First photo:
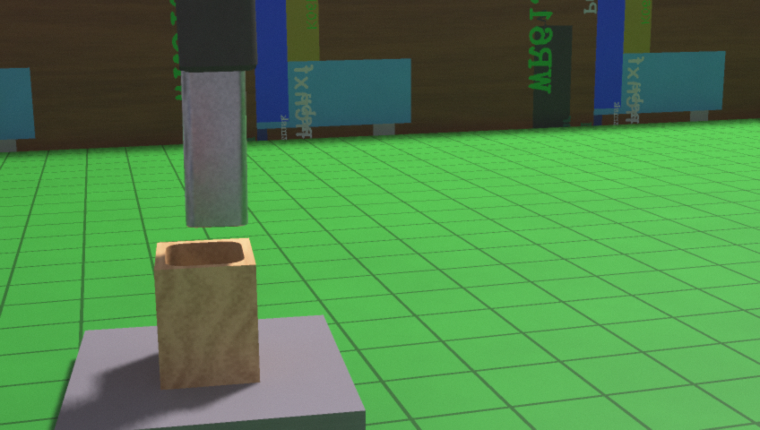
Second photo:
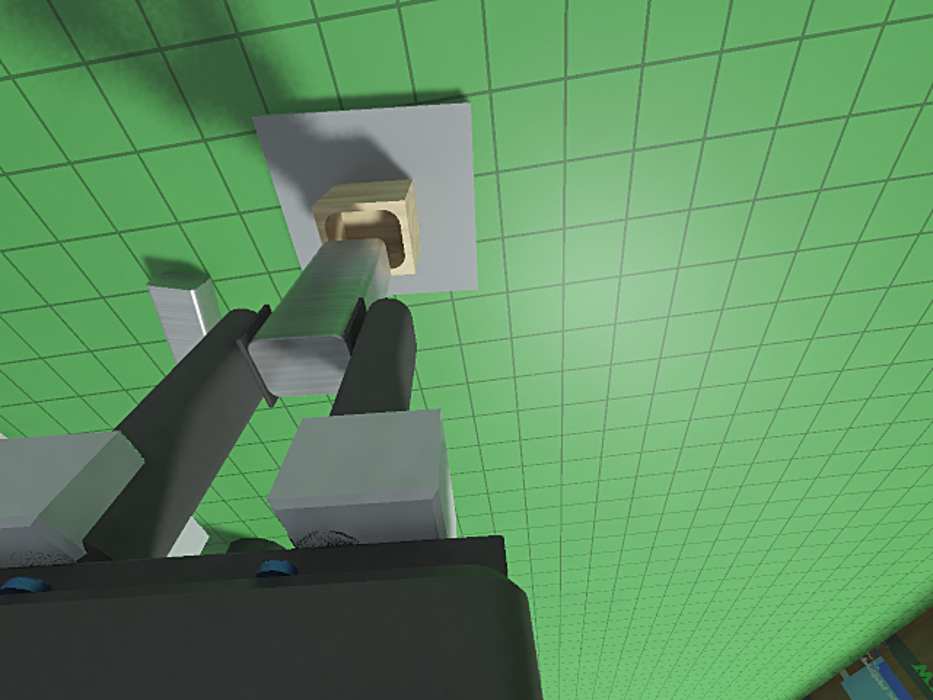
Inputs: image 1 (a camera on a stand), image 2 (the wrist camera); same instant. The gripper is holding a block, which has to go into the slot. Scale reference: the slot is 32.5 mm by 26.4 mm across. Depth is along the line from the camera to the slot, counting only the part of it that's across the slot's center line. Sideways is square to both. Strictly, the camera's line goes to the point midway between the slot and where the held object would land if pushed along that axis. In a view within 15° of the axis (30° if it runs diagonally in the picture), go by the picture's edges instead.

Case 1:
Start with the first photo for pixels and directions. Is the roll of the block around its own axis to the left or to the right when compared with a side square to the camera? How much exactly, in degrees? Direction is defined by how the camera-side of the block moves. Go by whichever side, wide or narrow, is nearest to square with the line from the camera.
right, 1.9°

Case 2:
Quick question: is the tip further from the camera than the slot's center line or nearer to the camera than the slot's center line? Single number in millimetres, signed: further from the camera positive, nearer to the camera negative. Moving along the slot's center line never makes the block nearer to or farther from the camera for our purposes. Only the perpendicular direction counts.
-2

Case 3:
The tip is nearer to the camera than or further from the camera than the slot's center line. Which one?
nearer

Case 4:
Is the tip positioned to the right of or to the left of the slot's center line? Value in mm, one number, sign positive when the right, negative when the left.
+4

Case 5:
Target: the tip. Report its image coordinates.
[216, 218]

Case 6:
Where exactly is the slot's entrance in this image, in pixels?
[204, 253]

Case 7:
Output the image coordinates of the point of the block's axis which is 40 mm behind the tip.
[213, 100]

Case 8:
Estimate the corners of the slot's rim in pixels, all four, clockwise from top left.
[166, 244], [240, 240], [245, 262], [164, 267]

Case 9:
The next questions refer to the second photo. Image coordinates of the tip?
[357, 263]

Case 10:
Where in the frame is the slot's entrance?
[366, 242]

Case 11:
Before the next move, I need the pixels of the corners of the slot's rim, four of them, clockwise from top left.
[320, 213], [398, 208], [407, 267], [336, 272]

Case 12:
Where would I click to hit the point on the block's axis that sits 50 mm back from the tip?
[325, 328]

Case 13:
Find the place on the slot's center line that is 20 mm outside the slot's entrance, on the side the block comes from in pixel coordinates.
[356, 259]

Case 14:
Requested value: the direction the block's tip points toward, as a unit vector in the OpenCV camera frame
[-0.03, -0.60, 0.80]

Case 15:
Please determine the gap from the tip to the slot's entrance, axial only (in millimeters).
12 mm

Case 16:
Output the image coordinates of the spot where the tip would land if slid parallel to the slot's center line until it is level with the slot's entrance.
[362, 252]

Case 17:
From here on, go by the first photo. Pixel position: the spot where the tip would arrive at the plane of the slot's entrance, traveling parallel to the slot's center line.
[217, 254]

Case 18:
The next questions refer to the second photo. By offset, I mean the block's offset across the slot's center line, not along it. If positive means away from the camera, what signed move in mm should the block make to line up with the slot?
-5 mm

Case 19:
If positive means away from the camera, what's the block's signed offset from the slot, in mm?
+5 mm
